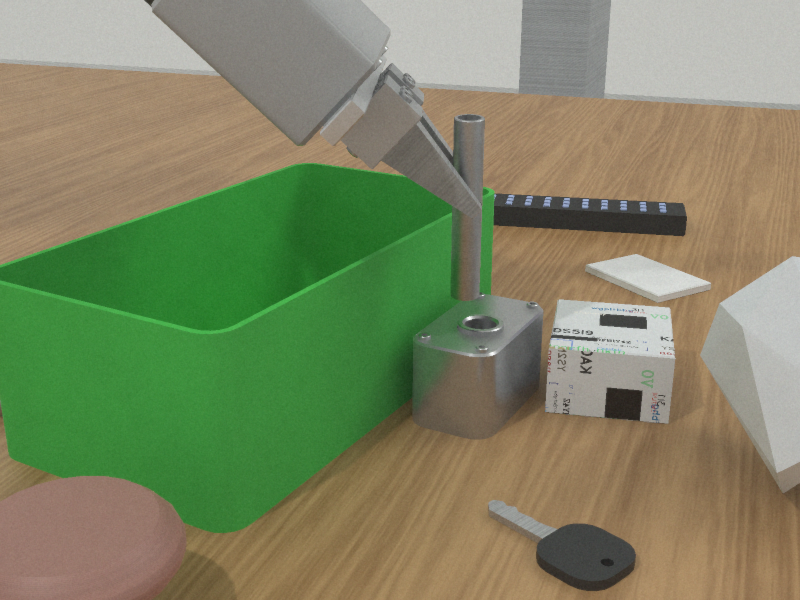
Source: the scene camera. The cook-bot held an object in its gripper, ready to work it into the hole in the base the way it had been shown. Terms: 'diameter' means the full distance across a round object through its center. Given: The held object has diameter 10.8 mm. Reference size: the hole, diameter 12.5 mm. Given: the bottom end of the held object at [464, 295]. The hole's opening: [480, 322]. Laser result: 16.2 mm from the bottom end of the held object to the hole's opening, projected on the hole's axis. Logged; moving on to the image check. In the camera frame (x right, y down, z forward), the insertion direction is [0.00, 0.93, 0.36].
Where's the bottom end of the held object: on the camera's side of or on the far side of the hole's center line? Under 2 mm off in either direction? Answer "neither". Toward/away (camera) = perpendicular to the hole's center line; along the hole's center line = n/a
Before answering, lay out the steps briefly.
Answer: Tip at [464, 295], hole at [480, 322]
Gap along the axis ≈ 16.2 mm
Pushed straight in, it lands at [463, 335]
Its miss has a component of 13.3 px towards the camera
Scale that way ≈ 0.99 px/mm
Offset = 13.3 / 0.99 = 13.4 mm
Answer: camera's side
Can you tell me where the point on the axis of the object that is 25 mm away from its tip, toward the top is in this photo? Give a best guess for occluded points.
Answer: [466, 232]
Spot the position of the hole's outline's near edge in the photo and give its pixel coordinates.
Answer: [480, 328]
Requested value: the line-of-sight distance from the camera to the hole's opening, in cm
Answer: 39.9 cm
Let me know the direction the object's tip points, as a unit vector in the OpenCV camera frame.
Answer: [0.00, 0.91, 0.41]
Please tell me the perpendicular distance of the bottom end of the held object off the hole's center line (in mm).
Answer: 14.8
